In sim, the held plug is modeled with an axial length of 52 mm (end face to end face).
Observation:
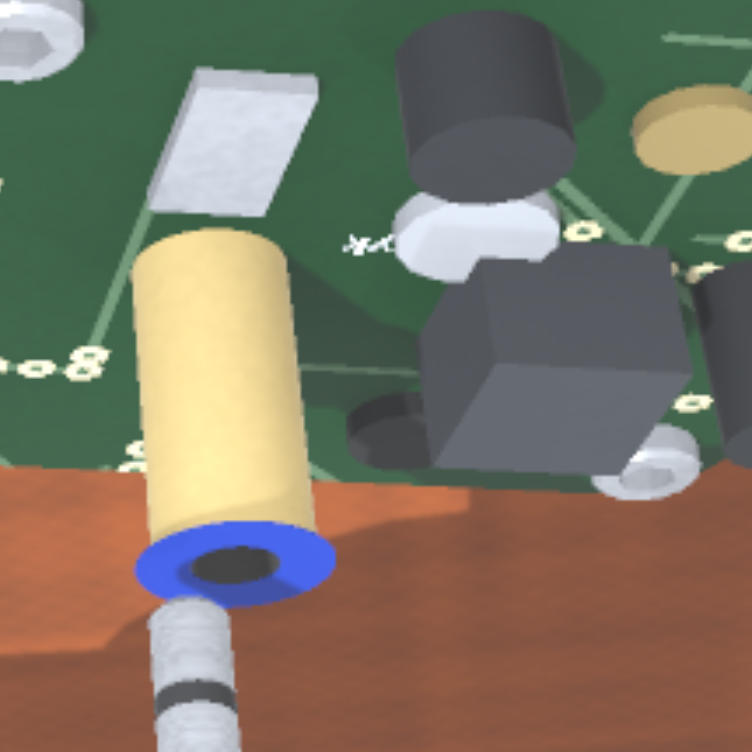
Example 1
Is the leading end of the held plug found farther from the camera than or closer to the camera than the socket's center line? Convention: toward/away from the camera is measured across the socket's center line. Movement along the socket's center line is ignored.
closer
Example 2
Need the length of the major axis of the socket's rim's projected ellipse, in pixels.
90 px
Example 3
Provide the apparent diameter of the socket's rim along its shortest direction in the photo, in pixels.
38 px
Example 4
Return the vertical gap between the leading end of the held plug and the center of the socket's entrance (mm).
2.6 mm
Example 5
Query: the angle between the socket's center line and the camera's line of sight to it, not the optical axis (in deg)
66 degrees
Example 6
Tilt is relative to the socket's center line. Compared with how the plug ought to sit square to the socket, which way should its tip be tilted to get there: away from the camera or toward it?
Toward it
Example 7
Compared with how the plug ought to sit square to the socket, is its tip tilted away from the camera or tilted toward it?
Away from the camera
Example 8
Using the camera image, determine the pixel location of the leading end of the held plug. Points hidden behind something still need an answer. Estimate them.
(188, 609)
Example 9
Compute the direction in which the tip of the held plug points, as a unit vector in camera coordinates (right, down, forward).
[-0.02, -0.69, 0.72]
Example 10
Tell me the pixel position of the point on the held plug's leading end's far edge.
(189, 623)
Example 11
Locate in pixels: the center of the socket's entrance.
(235, 564)
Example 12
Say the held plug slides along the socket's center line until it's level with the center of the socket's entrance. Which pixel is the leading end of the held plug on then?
(183, 553)
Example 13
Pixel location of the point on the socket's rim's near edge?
(234, 545)
